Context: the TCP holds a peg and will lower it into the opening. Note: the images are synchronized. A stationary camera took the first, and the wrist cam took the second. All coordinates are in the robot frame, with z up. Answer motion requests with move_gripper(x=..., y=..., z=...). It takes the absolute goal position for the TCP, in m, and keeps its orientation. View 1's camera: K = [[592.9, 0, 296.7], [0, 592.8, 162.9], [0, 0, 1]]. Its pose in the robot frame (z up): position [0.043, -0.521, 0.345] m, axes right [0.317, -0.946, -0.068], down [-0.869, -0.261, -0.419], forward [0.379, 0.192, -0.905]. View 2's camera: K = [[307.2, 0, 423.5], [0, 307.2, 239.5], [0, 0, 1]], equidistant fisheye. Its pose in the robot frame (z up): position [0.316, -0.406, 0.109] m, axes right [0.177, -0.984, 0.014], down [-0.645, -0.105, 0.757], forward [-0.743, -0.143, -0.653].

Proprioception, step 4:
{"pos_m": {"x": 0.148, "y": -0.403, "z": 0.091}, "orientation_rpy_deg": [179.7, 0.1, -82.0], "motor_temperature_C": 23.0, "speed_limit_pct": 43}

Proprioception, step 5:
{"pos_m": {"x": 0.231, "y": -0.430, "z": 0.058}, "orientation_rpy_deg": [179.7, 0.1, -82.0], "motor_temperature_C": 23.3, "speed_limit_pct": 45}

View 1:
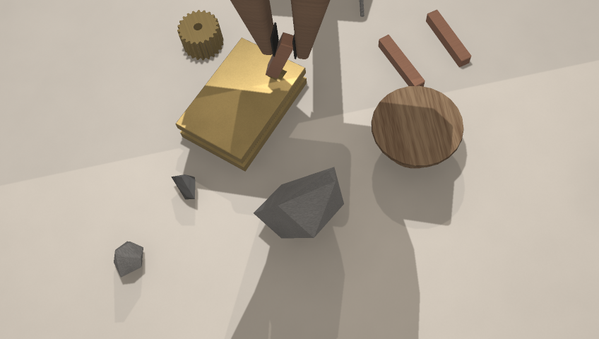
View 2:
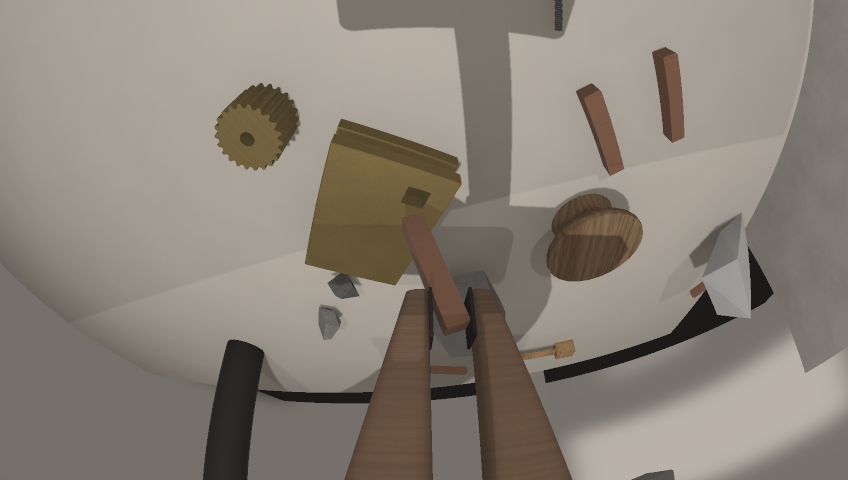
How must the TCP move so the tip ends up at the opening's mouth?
move_gripper(x=0.235, y=-0.431, z=0.049)
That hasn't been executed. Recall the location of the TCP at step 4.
{"x": 0.148, "y": -0.403, "z": 0.091}
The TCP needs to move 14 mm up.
move_gripper(x=0.231, y=-0.430, z=0.072)
